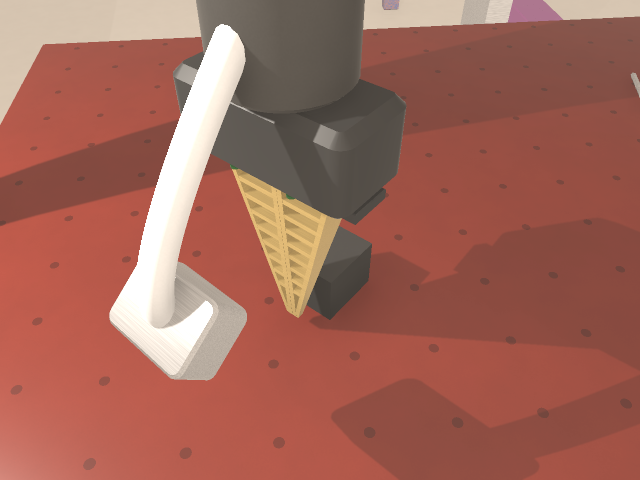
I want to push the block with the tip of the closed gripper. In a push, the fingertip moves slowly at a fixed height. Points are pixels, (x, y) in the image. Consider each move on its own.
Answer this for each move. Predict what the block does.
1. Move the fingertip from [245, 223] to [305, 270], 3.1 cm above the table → It slides, and turns counterclockwise by about 25° (seen from above).
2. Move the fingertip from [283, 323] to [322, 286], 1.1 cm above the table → It slides along with almost no turn.
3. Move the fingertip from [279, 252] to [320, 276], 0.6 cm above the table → It slides along with almost no turn.
